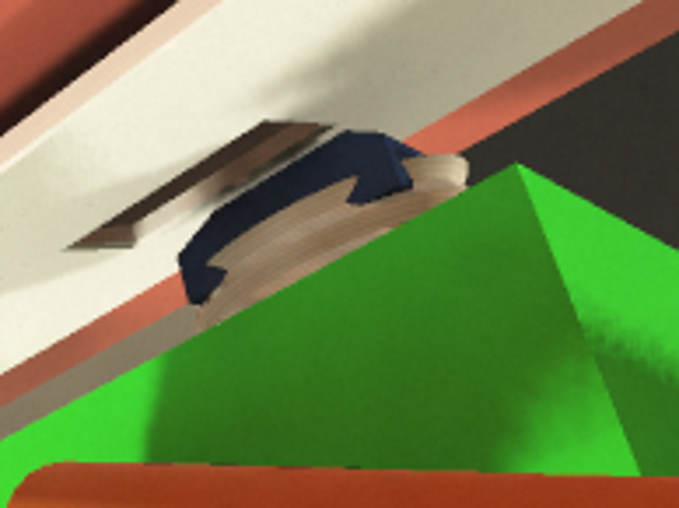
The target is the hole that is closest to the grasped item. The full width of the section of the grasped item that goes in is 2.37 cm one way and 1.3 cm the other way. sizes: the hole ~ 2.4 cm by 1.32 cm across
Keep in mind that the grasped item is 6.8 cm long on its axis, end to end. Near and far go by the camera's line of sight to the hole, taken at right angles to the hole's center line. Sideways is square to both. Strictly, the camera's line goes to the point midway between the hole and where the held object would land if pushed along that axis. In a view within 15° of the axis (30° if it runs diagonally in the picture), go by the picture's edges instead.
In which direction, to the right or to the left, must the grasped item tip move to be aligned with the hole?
left
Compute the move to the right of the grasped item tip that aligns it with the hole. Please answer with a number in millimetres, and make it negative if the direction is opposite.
-9
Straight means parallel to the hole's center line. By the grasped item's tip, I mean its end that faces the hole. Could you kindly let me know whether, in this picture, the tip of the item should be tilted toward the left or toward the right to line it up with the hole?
The tip should be tilted toward the left.
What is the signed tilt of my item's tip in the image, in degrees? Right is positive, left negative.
7°
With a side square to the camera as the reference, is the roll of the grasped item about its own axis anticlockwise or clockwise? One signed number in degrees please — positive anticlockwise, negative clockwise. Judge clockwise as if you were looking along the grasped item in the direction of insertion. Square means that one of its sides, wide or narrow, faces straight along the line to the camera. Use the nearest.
26
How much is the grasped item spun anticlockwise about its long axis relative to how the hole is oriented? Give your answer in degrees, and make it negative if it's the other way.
0
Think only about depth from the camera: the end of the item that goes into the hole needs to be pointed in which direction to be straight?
Toward the camera
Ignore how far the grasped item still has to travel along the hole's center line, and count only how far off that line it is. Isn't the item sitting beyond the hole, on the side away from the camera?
Yes
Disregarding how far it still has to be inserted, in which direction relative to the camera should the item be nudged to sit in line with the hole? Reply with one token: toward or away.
toward
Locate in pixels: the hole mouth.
(194, 190)
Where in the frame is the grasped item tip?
(301, 183)
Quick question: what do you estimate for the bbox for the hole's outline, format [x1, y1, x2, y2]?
[67, 123, 330, 248]
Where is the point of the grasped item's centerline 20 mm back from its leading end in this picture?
(356, 358)
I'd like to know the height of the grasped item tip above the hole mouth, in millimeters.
3 mm
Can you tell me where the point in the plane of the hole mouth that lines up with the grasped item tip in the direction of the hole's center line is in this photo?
(290, 160)
